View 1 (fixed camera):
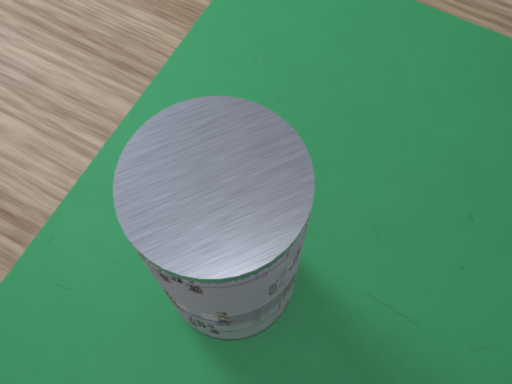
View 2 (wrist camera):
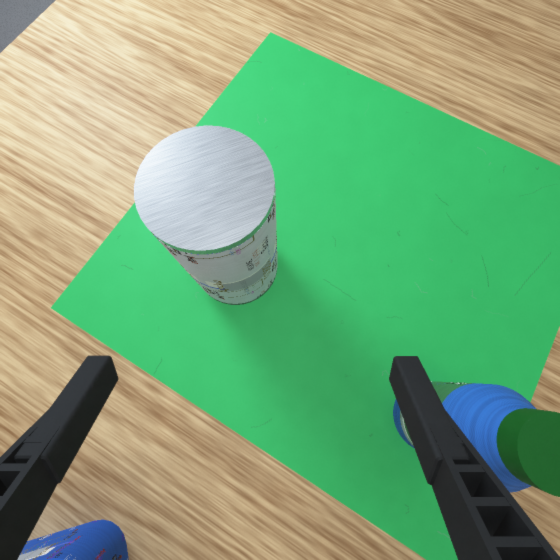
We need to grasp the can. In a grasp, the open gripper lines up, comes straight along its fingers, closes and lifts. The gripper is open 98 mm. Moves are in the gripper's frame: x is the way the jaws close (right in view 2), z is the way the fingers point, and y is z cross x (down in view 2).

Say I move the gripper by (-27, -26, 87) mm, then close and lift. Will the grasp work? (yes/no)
yes
